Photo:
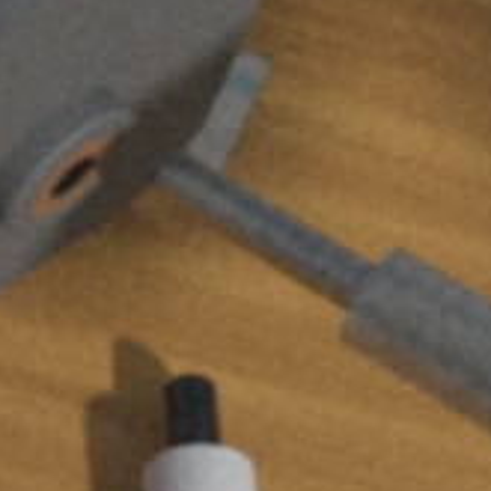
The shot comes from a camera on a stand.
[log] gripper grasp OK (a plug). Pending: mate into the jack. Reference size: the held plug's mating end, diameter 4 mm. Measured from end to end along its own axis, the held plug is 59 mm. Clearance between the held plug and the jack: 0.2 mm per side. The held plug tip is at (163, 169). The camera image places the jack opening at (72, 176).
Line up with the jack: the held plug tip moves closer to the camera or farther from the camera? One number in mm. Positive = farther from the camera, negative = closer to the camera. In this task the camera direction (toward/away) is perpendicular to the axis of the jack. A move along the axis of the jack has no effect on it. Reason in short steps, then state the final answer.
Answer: Leading end at (163, 169), jack at (72, 176)
Gap along the axis ≈ 5.2 mm
Pushed straight in, it lands at (115, 122)
Its miss has a component of 9.2 px closer to the camera
Scale that way ≈ 4.08 px/mm
Offset = 9.2 / 4.08 = 2.3 mm
Final answer: 2.3
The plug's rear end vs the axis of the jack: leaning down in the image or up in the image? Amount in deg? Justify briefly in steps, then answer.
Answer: Leading end at (163, 169)
20 mm back along its center line: (396, 310)
If it were straight, that would be at (359, 361)
The difference has a component of 62.4 px up in the image
At about 14.23 px/mm, that's 62.4 / 14.23 = 4.4 mm
Its rear end leans asin(4.4 / 20) = 13° that way, so its leading end points down in the image
Final answer: up, 13 degrees
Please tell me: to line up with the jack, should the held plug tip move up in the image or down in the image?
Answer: down
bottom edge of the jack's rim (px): (51, 196)
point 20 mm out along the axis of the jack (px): (260, 364)
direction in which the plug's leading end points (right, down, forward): [-0.71, -0.47, 0.52]
